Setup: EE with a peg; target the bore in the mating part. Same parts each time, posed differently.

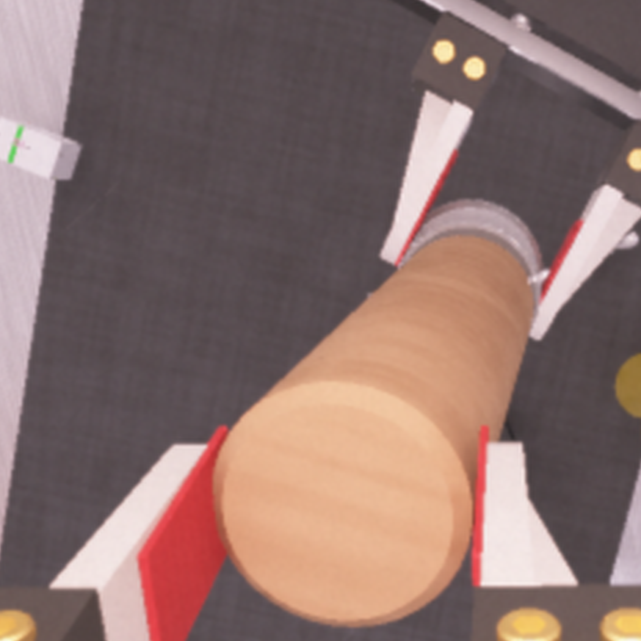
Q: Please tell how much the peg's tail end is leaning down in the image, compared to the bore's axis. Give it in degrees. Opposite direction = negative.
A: 0
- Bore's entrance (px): (467, 295)
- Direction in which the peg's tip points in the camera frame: [0.08, -0.29, 0.95]

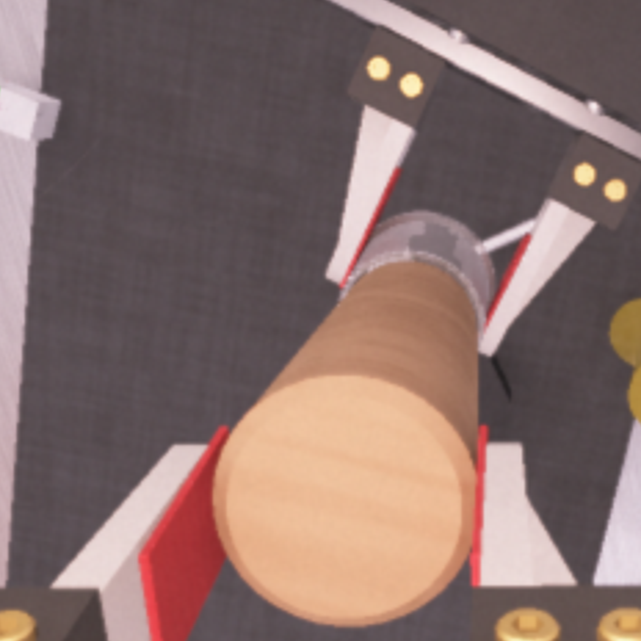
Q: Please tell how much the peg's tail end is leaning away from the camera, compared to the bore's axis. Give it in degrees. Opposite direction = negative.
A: -10
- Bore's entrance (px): (410, 323)
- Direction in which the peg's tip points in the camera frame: [-0.04, -0.24, 0.97]

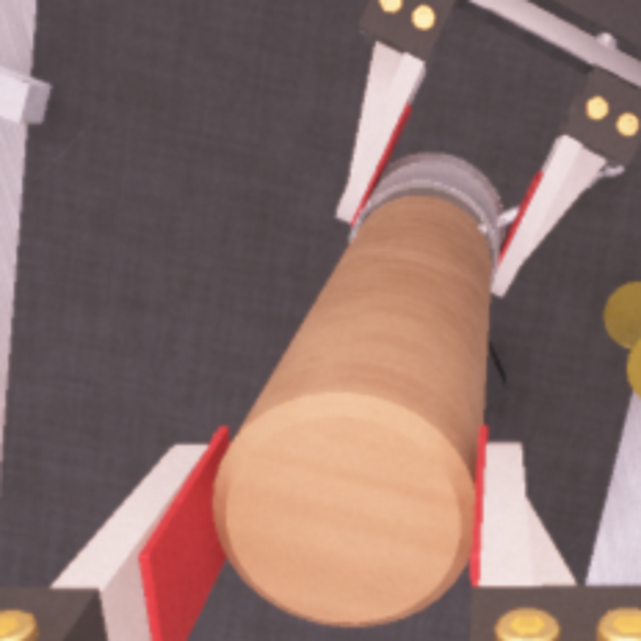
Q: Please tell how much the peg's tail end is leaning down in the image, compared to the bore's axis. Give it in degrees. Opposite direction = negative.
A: 0
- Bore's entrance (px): (423, 256)
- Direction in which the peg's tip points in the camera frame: [-0.01, -0.37, 0.93]

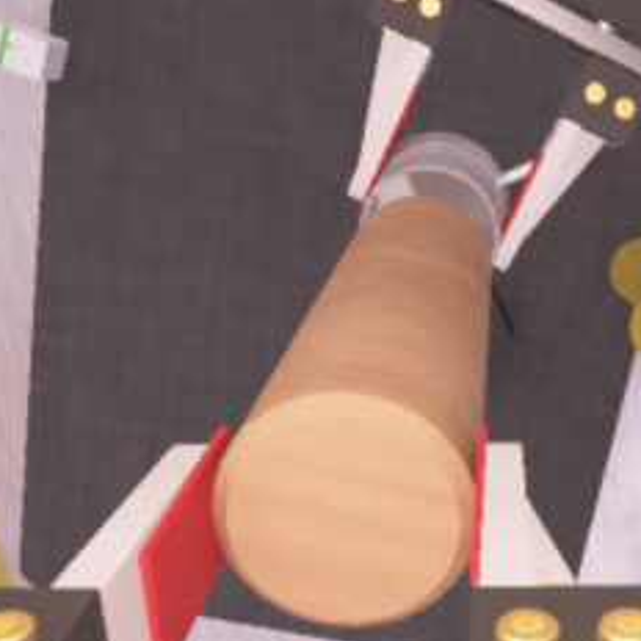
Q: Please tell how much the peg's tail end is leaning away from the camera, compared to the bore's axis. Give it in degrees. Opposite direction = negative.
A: -4
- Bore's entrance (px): (429, 235)
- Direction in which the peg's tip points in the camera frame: [-0.01, -0.37, 0.93]

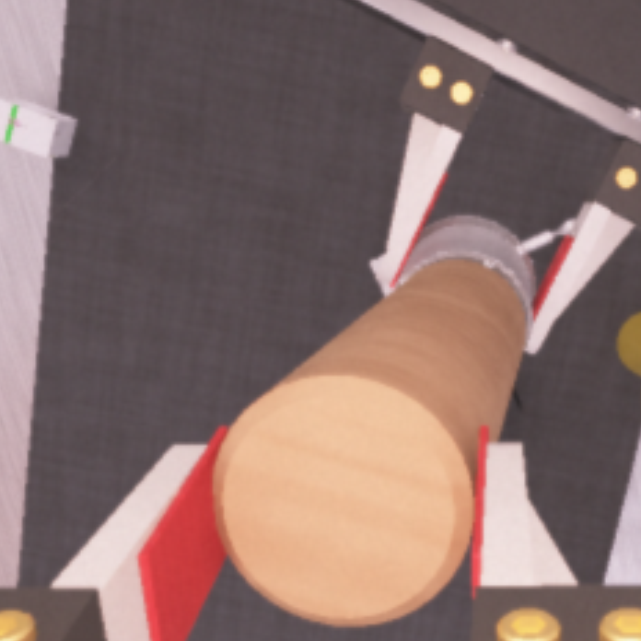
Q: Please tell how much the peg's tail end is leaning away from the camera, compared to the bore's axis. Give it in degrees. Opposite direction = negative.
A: -7
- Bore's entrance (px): (461, 320)
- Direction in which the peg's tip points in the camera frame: [0.07, -0.24, 0.97]
